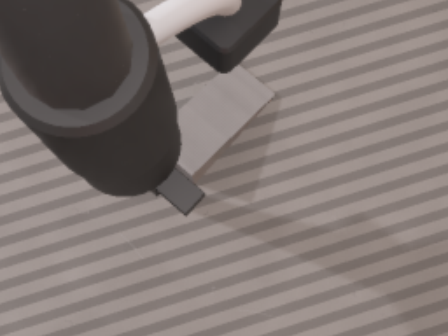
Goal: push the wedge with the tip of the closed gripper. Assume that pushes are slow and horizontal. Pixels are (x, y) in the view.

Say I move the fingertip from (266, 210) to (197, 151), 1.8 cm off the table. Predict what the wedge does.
It slides, and turns clockwise by about 15° (seen from above).
